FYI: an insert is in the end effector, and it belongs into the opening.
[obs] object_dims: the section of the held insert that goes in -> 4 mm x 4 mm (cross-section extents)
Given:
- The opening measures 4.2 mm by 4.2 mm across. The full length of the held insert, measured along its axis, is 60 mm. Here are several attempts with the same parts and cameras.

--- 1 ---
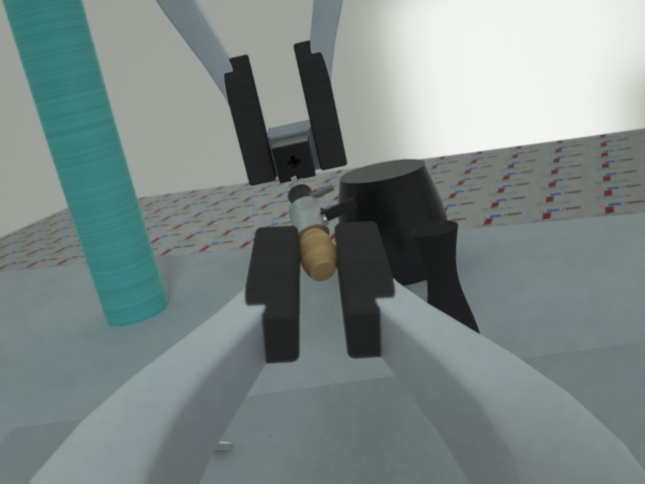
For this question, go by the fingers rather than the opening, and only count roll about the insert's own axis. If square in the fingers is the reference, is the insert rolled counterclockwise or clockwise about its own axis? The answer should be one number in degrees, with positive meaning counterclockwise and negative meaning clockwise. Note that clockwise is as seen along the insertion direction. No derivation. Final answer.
21

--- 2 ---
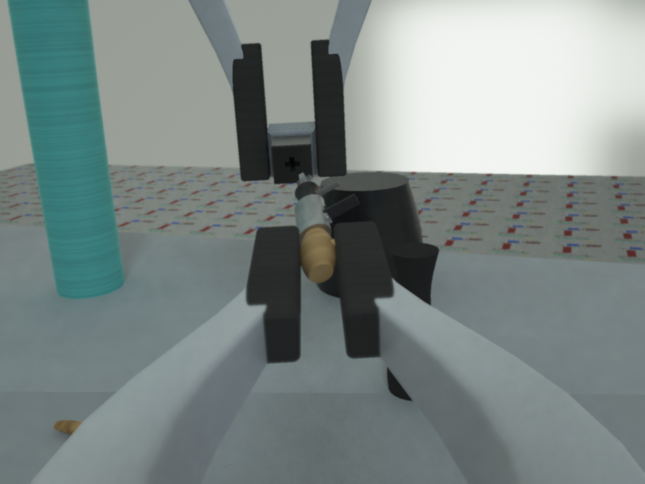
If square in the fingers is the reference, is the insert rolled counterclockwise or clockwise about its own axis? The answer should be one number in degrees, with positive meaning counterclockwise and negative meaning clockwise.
25

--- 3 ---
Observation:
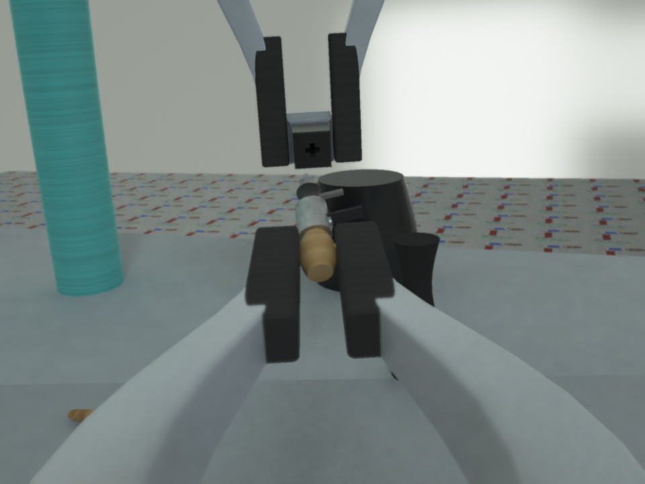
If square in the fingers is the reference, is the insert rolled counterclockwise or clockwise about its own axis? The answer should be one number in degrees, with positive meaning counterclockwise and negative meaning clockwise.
10

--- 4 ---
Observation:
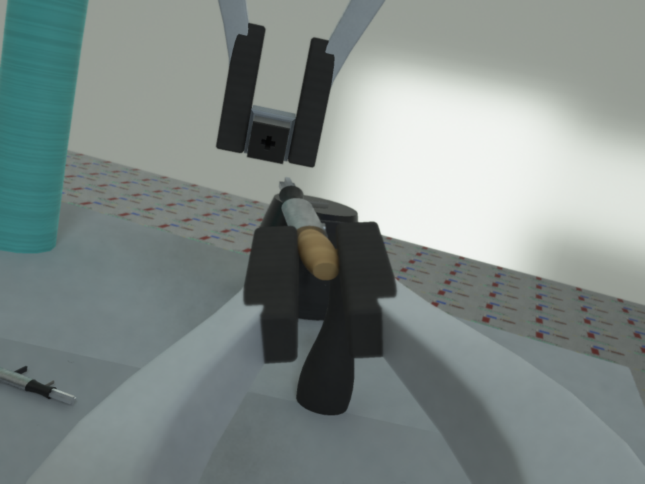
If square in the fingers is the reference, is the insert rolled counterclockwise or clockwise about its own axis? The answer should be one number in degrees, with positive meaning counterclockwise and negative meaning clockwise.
-12

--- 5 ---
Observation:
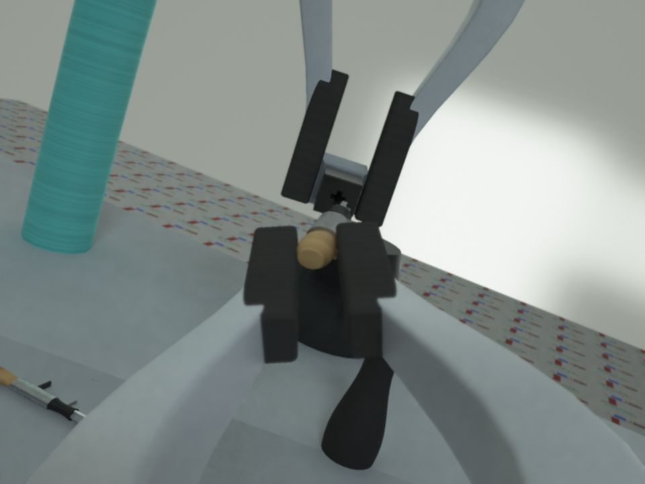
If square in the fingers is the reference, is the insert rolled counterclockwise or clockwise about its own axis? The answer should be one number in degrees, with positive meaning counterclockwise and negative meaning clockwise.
-20

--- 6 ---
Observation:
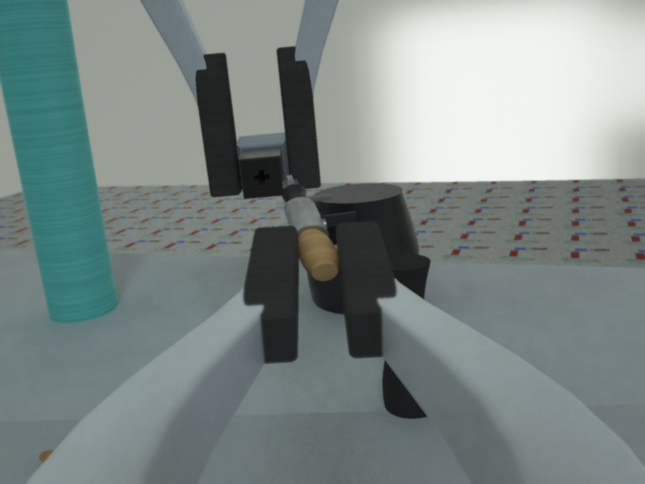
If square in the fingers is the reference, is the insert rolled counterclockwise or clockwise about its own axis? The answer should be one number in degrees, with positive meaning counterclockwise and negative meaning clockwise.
2

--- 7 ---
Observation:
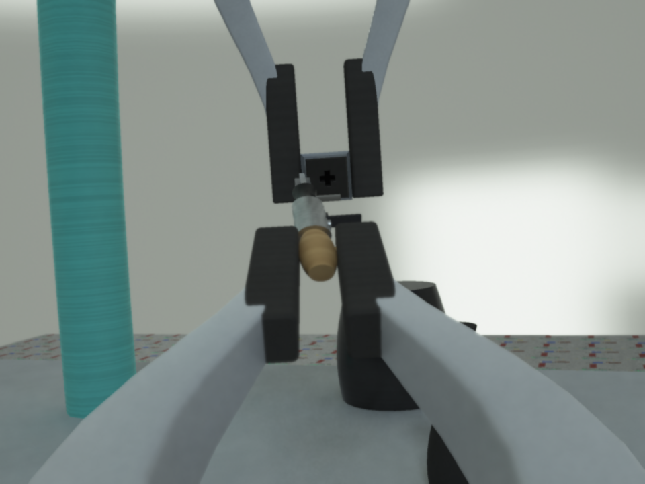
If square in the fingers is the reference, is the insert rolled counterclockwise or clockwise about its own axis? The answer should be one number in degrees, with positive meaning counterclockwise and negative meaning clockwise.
0

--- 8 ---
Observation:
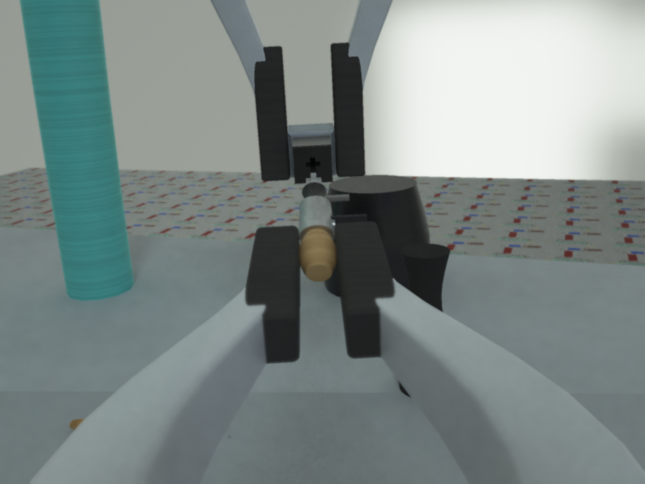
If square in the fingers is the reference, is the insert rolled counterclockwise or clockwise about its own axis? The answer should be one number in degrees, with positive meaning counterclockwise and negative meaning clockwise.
0
